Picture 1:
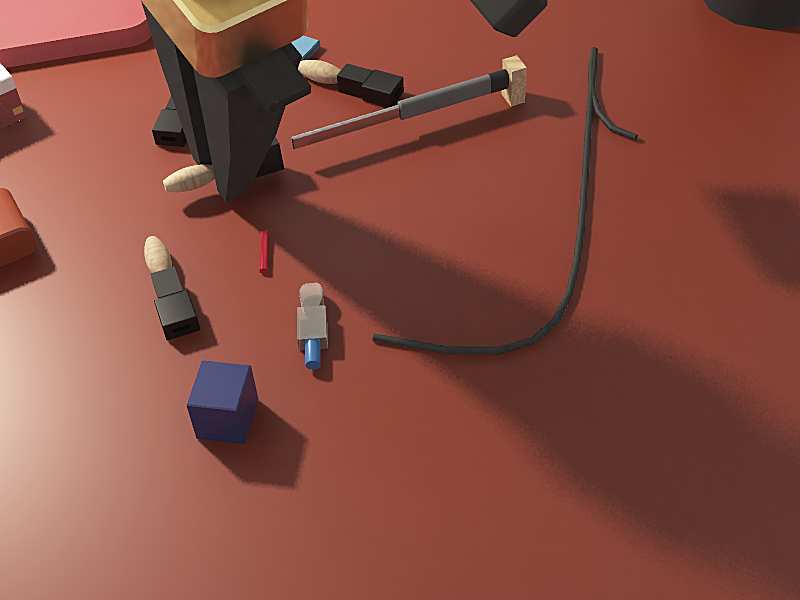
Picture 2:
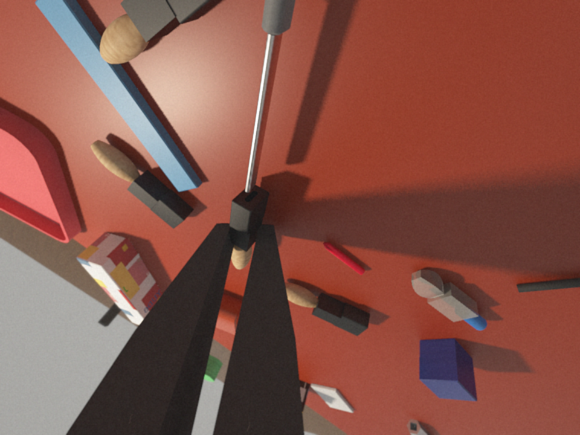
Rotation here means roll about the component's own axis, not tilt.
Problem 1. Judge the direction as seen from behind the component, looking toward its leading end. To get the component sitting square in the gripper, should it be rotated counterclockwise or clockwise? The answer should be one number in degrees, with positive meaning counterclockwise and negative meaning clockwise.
-26
